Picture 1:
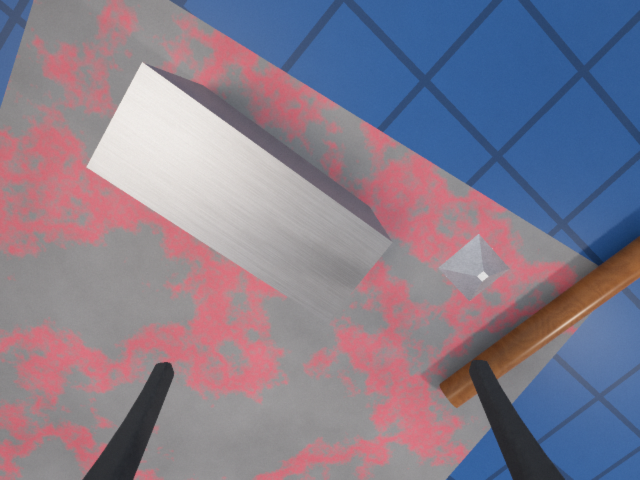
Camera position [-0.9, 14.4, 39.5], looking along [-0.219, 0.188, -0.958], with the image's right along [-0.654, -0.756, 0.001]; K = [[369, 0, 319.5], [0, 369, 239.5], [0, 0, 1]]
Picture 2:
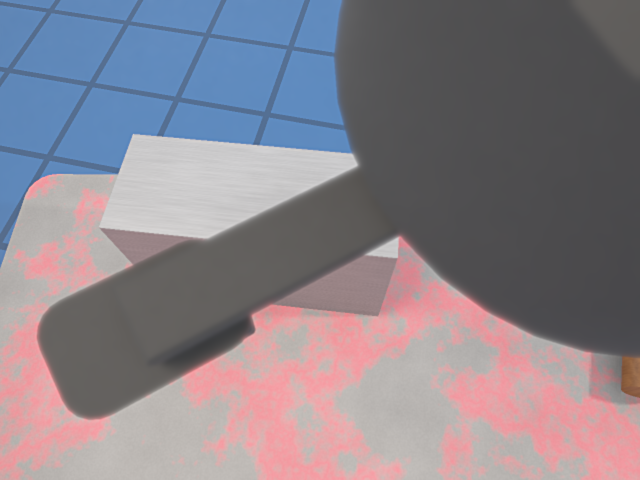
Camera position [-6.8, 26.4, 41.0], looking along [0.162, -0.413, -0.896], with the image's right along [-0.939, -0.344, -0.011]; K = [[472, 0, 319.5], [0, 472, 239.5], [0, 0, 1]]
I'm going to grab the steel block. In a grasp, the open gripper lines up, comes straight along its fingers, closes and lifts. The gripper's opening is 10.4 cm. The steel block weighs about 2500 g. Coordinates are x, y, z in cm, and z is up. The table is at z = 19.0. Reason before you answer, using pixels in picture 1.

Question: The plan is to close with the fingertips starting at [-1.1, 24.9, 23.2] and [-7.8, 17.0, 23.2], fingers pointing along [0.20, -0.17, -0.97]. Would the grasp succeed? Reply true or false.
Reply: Open fingertips: [155, 283] and [373, 281]
Their height above the table: 4.2 cm
Way in: clear.
The fingers overlap it by 2.7 cm from their tips.
They meet a corner or a slope.
That's too steep for friction to hold.
Answer: false
